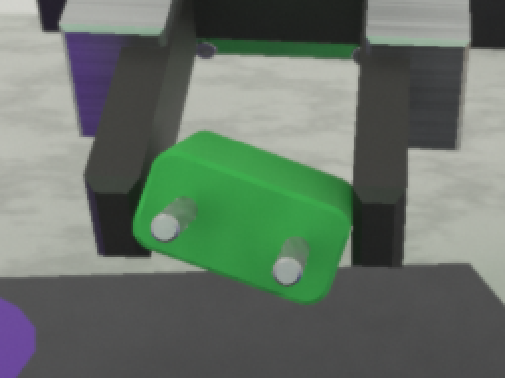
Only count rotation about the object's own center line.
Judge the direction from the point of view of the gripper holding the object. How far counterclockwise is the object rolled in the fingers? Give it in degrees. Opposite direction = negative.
18
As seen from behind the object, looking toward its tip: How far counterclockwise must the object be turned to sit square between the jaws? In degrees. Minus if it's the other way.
-18
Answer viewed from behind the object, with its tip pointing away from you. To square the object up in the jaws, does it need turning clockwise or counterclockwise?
Clockwise
